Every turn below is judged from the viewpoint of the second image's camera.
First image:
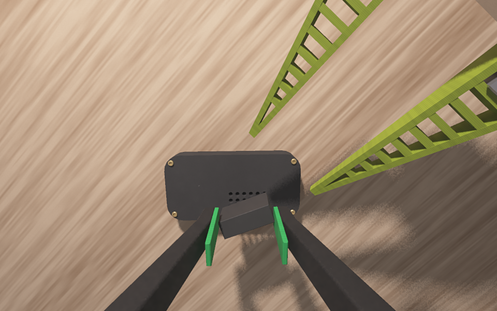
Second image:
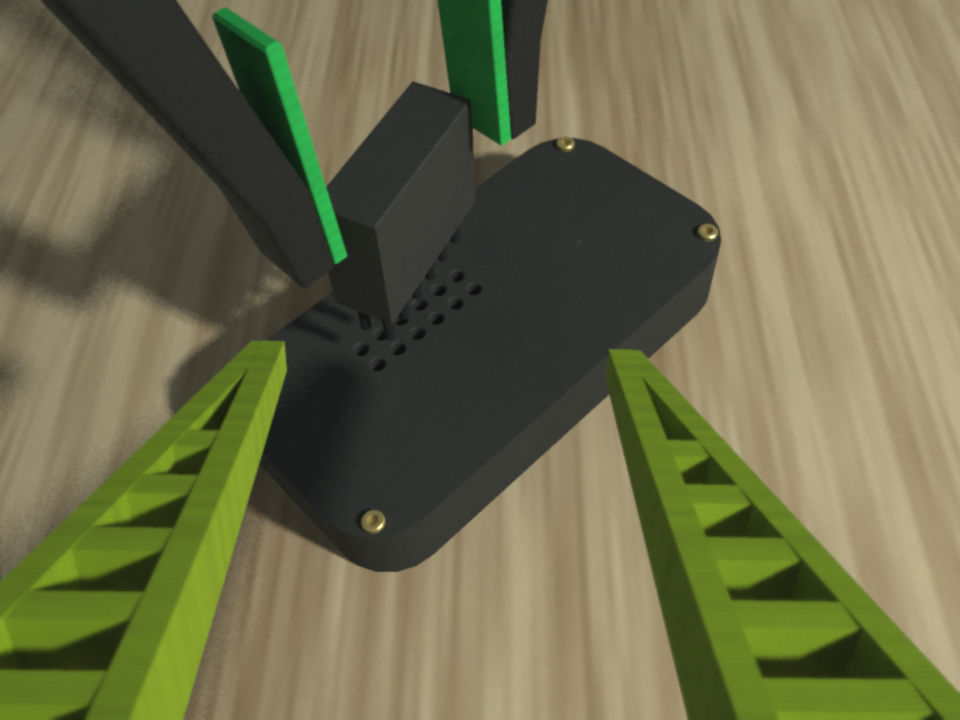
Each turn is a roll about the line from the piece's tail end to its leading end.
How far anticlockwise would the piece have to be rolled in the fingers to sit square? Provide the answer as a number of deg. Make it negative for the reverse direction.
-20.0

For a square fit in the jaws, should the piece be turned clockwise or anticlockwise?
Clockwise
